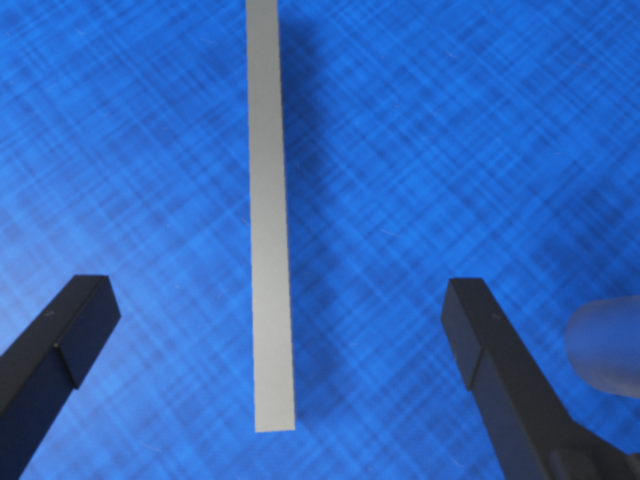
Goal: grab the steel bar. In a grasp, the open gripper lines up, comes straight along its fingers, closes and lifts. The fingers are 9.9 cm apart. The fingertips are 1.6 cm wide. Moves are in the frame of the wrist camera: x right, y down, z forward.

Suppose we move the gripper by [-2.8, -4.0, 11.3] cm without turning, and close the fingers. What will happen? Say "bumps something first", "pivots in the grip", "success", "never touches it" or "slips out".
success

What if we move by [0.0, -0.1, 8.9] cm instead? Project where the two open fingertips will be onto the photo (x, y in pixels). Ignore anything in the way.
[201, 271] and [392, 273]

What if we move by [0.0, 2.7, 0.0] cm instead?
[115, 385] and [443, 386]
